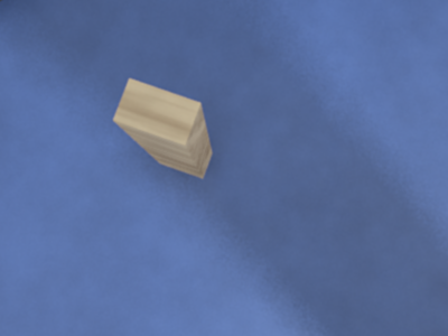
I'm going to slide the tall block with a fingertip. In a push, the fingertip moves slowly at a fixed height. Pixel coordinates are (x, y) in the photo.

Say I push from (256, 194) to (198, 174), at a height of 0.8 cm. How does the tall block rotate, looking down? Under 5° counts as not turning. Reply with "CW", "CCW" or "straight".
CW

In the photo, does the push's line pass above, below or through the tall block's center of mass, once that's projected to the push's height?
Below it

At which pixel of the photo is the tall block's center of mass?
(175, 140)
